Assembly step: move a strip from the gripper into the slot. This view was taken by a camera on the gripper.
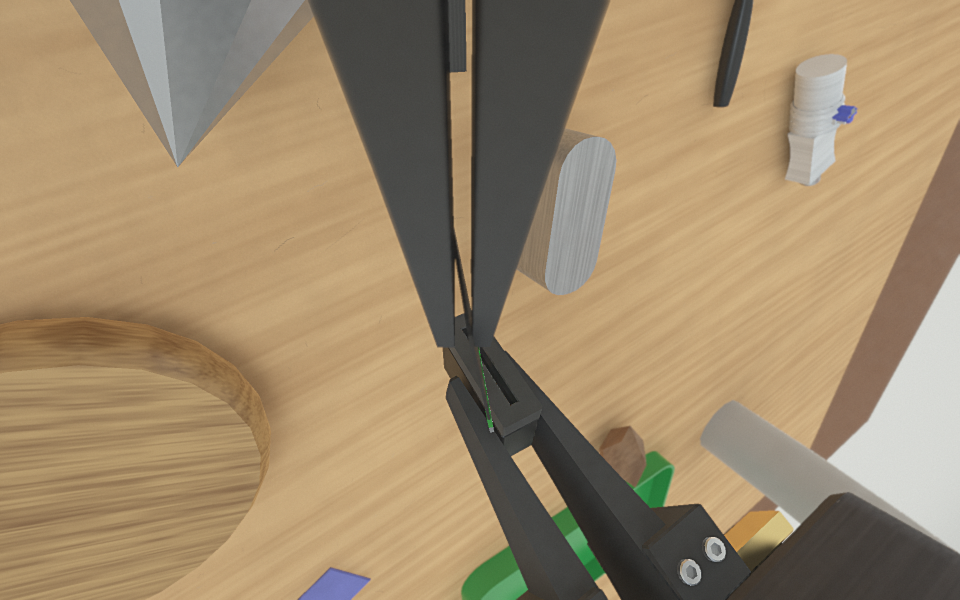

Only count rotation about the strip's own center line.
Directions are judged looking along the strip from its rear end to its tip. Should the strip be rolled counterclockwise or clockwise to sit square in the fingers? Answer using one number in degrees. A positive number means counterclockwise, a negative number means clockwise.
-8
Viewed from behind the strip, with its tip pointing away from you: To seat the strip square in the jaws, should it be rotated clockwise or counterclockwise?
clockwise
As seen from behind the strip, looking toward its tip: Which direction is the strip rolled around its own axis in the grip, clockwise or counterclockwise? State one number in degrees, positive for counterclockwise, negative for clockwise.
8
